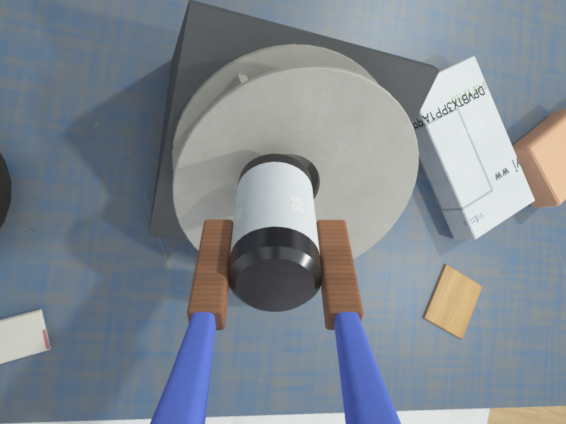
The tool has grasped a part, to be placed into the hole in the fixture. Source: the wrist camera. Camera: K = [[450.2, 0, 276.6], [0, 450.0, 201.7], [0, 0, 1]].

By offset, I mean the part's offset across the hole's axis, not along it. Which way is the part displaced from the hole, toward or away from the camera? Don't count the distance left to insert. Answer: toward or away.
toward

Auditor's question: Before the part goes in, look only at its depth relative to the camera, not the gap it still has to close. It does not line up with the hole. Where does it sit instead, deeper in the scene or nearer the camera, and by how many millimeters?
Nearer the camera, 6.9 mm

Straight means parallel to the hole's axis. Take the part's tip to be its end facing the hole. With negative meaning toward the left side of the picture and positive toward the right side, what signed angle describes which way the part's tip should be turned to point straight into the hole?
-11°

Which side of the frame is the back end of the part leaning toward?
Left

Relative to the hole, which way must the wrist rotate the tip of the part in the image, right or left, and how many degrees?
Left, 11 degrees

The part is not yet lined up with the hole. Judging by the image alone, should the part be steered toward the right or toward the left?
Toward the right

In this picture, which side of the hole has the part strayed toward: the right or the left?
It has strayed toward the left.
